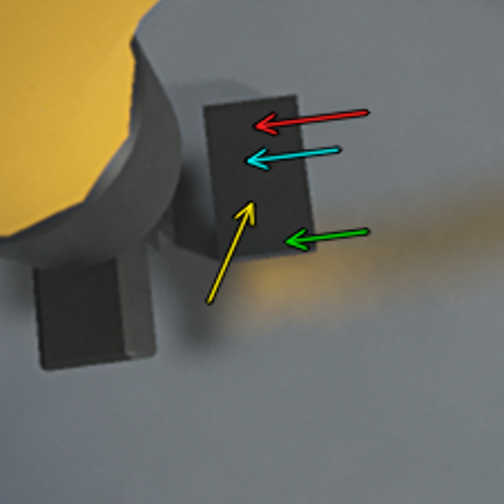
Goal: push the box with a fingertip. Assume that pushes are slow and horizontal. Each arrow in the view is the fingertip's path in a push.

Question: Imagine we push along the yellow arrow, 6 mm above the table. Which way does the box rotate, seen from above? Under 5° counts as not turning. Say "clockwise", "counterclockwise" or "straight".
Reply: straight
